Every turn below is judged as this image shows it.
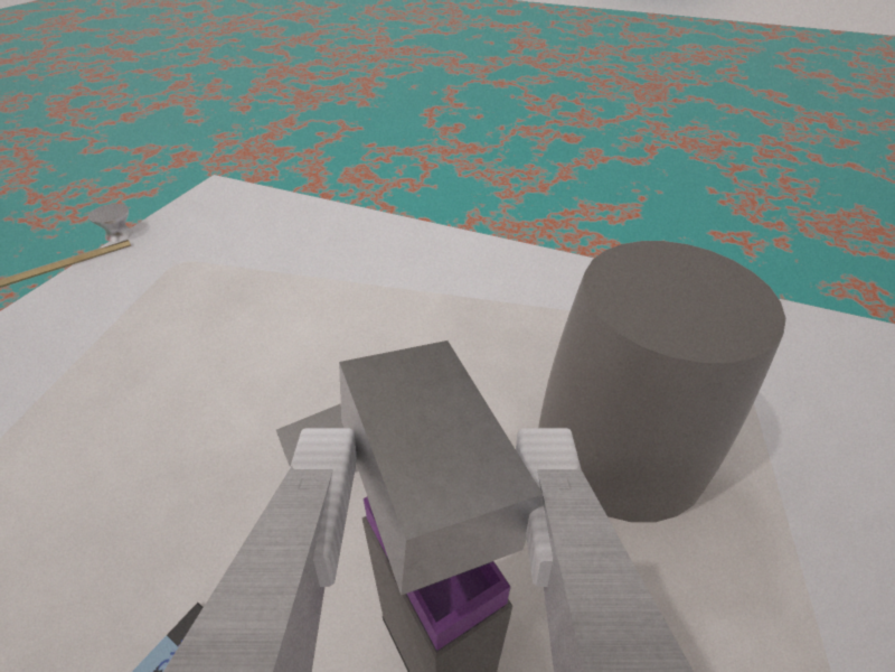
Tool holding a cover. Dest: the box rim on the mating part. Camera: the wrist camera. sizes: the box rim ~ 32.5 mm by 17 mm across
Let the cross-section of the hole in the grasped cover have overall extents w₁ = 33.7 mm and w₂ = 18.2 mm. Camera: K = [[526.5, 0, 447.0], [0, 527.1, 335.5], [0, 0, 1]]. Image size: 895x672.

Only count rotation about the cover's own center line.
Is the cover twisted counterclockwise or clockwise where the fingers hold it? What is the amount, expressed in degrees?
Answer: counterclockwise, 23°

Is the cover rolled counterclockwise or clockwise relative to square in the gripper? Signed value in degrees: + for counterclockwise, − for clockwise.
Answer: 23
